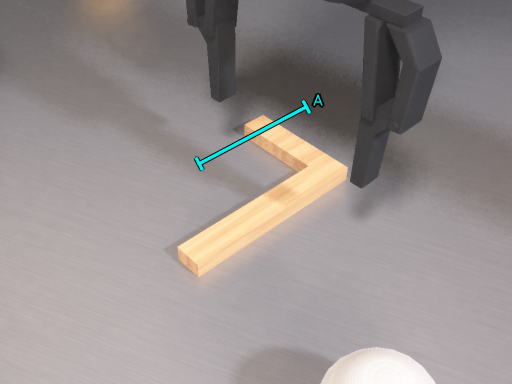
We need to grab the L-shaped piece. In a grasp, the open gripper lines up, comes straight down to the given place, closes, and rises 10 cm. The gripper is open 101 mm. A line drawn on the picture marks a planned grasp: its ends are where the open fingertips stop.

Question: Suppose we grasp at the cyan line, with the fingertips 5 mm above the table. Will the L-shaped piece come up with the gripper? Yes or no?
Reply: Yes
